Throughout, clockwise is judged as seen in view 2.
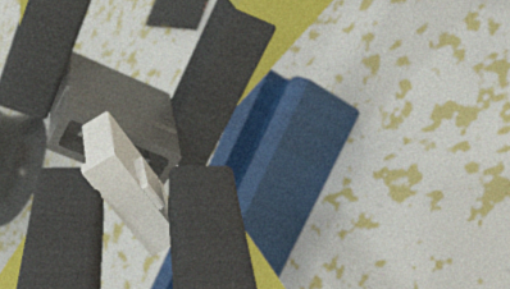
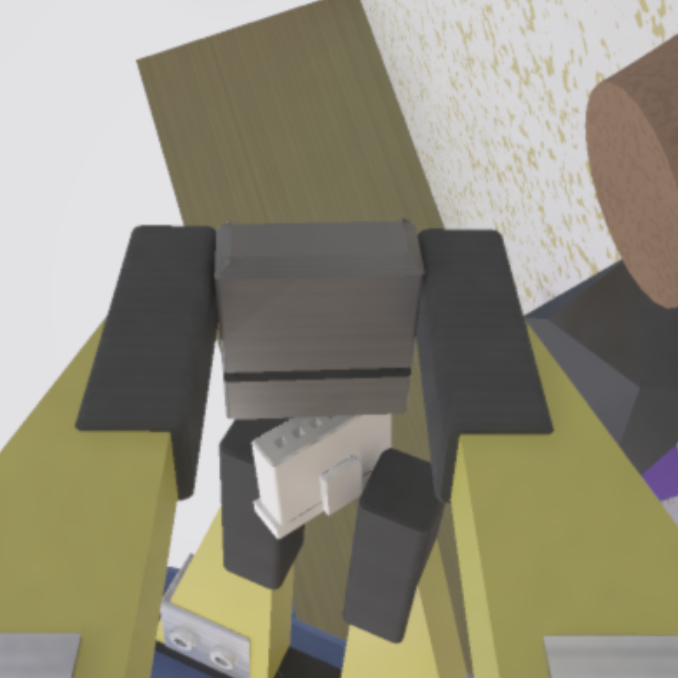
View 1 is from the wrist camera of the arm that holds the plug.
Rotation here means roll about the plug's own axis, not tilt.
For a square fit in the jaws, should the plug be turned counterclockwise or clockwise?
counterclockwise
